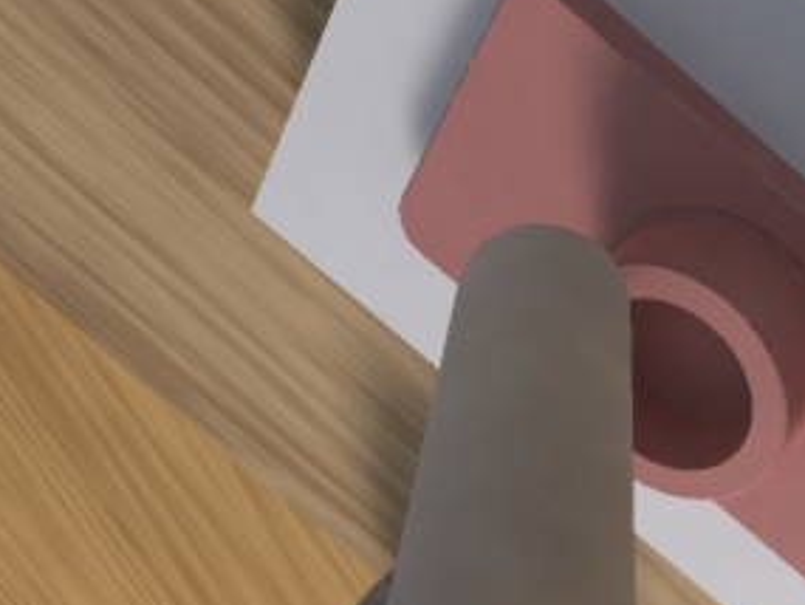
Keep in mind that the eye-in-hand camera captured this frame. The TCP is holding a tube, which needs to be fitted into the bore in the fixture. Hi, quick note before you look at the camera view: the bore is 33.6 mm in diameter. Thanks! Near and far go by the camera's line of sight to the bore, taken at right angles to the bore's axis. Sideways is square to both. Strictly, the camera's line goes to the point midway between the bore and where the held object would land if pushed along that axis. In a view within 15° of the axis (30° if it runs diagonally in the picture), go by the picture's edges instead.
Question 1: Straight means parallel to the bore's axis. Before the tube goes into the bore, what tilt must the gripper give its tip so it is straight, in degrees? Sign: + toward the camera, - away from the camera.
+24°
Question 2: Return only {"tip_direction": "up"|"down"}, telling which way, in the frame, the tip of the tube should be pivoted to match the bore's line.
{"tip_direction": "down"}
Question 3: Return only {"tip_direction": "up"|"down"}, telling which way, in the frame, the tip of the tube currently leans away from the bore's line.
{"tip_direction": "up"}
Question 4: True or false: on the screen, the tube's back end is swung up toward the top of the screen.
False
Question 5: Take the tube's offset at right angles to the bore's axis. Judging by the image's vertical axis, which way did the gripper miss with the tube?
Up
